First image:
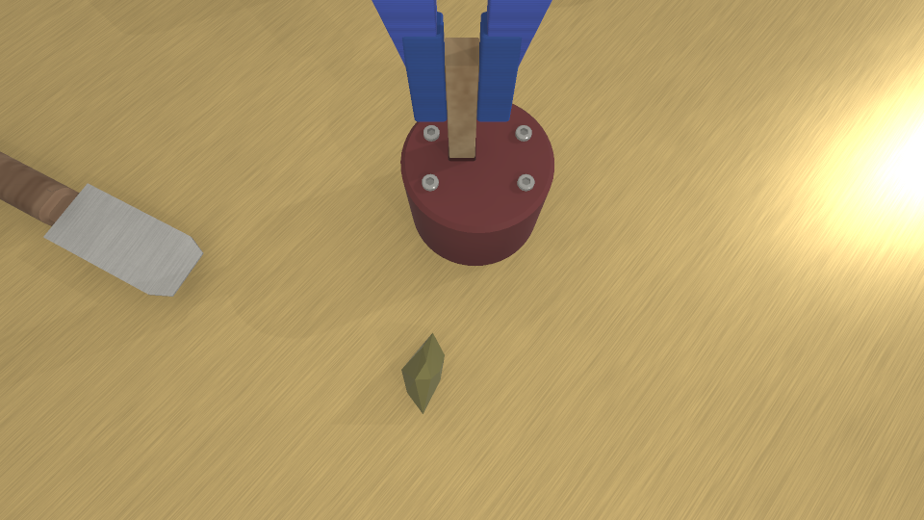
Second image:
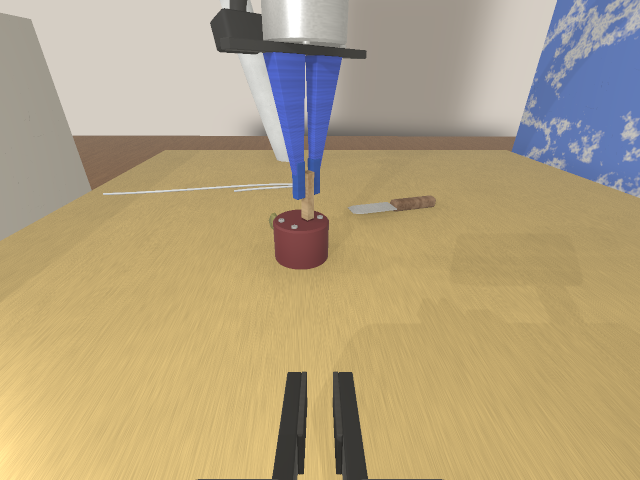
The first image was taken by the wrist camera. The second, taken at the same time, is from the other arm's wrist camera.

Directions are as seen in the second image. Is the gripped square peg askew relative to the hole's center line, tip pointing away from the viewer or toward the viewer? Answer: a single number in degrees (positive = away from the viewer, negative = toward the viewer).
0.0
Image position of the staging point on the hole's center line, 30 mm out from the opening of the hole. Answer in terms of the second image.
(307, 187)
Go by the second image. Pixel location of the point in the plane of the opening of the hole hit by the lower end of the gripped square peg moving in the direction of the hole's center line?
(307, 219)
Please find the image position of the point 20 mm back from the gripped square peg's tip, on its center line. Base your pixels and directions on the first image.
(461, 108)
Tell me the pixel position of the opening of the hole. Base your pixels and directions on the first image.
(461, 148)
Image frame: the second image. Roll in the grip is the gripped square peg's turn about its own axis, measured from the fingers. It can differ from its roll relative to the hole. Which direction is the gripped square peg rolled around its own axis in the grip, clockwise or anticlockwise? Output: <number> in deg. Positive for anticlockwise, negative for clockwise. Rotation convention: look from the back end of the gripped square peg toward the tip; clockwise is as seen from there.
0.0
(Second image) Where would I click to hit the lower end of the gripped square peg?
(307, 217)
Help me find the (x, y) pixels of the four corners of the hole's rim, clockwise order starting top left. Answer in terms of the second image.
(300, 218), (308, 216), (315, 219), (307, 222)
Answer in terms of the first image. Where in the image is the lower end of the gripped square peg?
(461, 146)
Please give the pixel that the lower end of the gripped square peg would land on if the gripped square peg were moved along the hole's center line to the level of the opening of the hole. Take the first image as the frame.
(461, 148)
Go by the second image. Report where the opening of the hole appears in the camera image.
(307, 219)
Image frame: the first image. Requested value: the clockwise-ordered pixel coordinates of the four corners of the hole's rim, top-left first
(448, 136), (475, 136), (476, 161), (447, 161)
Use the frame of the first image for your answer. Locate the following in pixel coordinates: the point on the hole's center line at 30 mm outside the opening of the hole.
(461, 88)
